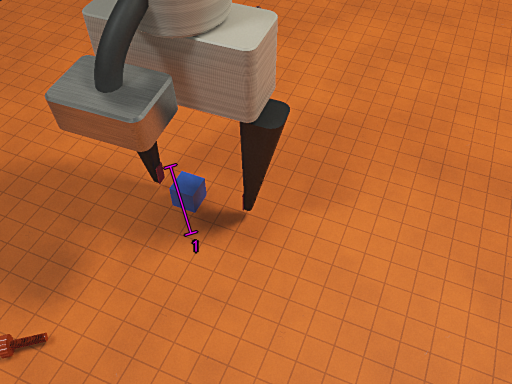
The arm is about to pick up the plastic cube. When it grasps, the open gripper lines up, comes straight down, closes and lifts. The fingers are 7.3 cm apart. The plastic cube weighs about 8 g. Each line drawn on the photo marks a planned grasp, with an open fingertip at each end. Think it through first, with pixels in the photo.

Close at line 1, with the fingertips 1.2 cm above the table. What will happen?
Open fingertips: (170, 166) and (191, 233)
Way in: clear.
The fingers overlap it by 0.8 cm from their tips.
They meet a corner or a slope.
That's too steep for friction to hold.
Answer: It slips out as the fingers close.
